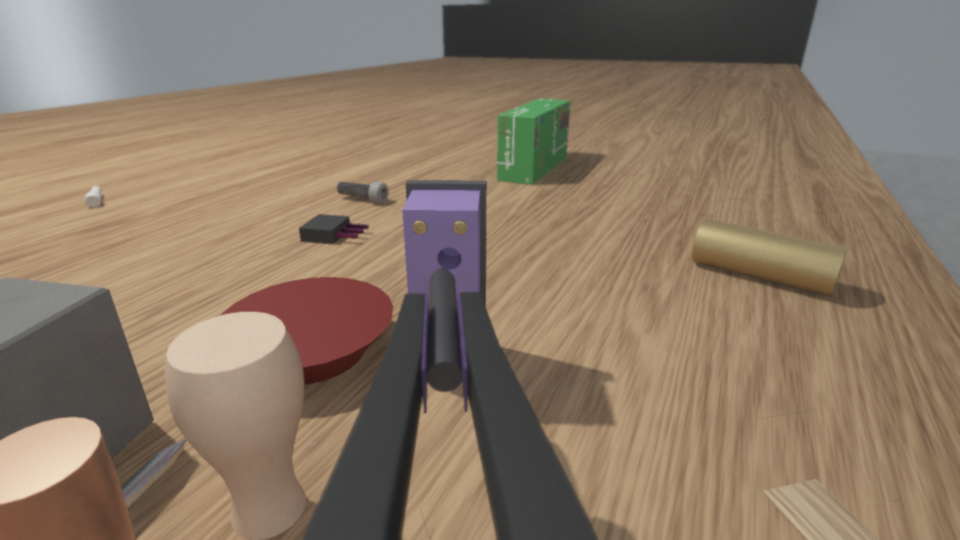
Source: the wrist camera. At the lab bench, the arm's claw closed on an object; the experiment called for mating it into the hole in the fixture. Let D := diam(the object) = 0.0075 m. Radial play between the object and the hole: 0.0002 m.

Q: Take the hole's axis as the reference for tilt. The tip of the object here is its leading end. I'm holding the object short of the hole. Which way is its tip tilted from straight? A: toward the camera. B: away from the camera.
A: B

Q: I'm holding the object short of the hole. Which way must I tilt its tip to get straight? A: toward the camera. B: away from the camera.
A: A

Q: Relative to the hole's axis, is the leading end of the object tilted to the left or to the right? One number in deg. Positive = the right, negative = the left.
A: -5

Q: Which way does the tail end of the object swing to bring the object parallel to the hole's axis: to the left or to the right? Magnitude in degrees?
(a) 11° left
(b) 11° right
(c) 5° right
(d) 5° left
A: d

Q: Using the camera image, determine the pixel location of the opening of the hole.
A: (449, 258)

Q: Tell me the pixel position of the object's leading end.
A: (442, 274)

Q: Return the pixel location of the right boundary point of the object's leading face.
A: (450, 276)

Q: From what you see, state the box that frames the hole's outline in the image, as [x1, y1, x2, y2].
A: [437, 247, 461, 269]

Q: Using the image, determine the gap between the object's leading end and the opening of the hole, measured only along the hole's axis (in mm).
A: 13 mm

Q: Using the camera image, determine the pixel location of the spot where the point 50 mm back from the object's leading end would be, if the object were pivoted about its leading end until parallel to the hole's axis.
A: (419, 379)

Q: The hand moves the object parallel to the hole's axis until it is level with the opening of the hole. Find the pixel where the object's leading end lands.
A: (446, 257)

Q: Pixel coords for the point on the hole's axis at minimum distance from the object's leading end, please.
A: (445, 276)
